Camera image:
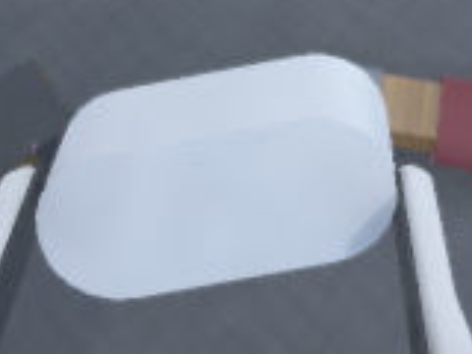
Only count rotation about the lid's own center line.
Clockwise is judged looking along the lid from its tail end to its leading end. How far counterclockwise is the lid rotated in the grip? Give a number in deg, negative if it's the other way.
+13
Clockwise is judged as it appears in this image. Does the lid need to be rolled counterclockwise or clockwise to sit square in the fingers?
clockwise
